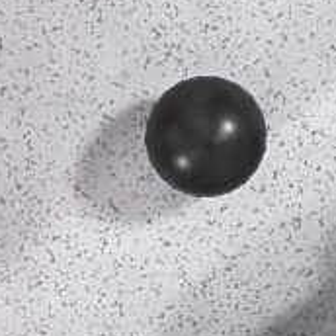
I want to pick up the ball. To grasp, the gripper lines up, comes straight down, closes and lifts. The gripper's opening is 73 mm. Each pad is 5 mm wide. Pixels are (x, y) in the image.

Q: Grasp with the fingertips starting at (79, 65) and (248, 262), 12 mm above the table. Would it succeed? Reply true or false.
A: false
